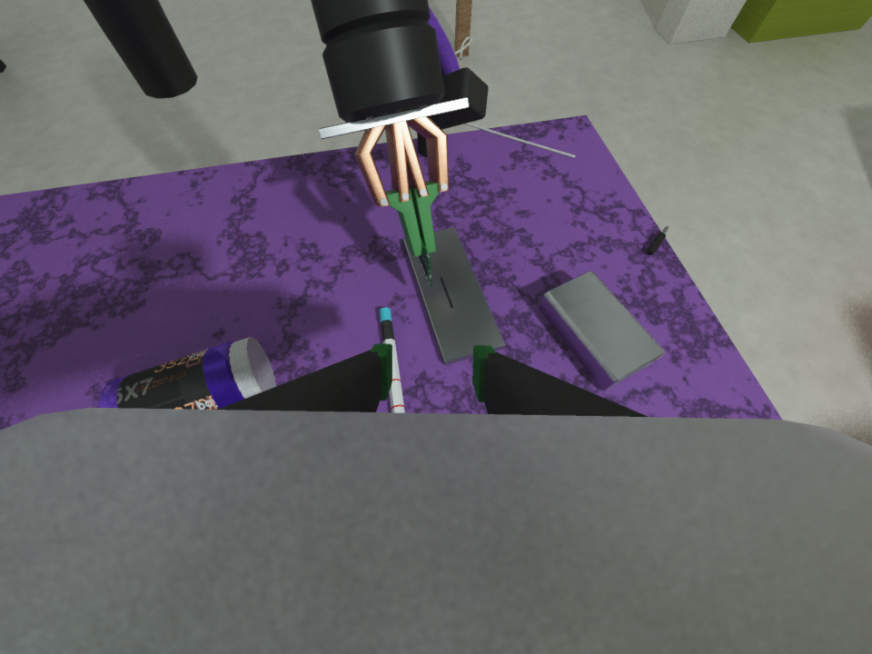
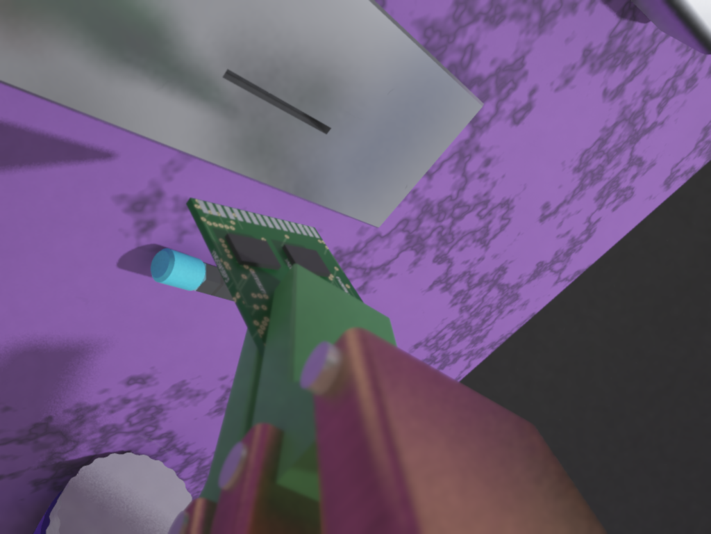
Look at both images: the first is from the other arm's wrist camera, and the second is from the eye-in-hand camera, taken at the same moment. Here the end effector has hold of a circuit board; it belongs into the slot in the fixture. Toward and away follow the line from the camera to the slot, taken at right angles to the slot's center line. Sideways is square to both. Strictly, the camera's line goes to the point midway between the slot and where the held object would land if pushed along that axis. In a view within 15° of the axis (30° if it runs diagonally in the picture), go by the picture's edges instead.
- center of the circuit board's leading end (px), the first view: [424, 271]
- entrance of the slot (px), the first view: [446, 291]
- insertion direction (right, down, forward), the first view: [0.01, 0.48, 0.88]
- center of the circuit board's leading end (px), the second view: [257, 216]
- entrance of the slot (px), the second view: [282, 105]
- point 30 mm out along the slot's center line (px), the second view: [342, 180]
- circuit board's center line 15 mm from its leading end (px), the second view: [287, 268]
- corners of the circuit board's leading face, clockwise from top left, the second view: [189, 196], [314, 226], [310, 231], [185, 202]
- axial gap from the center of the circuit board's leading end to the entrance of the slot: 0.026 m
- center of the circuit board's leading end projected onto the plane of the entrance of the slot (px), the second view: [214, 147]
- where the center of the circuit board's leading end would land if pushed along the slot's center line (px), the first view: [425, 288]
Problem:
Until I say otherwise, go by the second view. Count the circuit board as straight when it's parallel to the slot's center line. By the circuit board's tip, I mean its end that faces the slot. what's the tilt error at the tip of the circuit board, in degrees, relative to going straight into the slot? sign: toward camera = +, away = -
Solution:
+3°
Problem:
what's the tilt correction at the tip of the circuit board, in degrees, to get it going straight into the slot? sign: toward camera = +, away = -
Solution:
-3°
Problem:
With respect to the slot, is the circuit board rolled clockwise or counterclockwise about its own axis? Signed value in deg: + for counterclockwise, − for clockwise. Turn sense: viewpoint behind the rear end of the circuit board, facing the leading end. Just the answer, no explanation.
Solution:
3
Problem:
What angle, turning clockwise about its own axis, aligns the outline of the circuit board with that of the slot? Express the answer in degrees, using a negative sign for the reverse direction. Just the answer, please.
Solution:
3
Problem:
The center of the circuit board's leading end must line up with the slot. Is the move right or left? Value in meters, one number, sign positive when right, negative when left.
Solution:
0.019
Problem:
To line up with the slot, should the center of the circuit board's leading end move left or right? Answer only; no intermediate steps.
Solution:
right
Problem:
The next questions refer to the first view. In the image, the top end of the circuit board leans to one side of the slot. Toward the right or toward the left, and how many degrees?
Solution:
Toward the left, 2°
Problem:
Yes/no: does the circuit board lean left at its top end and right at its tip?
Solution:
yes
